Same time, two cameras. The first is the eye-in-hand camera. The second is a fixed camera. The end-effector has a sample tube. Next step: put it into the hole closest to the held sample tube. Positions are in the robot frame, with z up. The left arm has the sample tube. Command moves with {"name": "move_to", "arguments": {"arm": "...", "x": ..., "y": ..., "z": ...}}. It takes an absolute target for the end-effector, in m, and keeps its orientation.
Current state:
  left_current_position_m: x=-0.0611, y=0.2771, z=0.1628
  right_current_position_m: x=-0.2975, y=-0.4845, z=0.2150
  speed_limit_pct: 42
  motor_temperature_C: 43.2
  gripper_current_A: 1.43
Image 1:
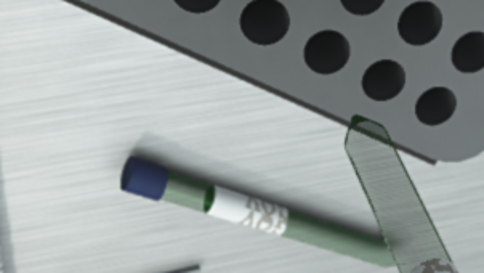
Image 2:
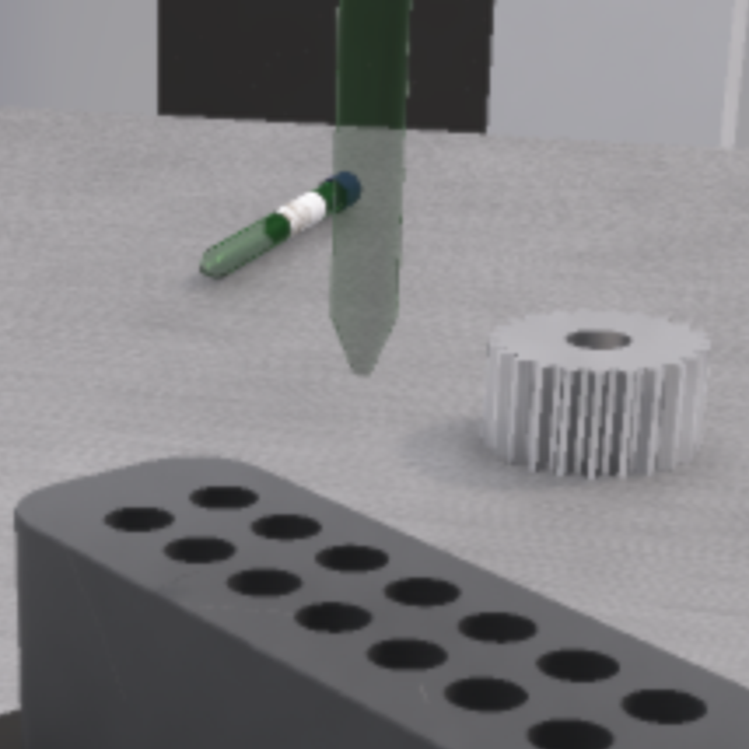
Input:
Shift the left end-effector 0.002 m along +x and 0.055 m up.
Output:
{"name": "move_to", "arguments": {"arm": "left", "x": -0.0591, "y": 0.2771, "z": 0.2178}}

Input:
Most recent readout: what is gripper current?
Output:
1.43 A
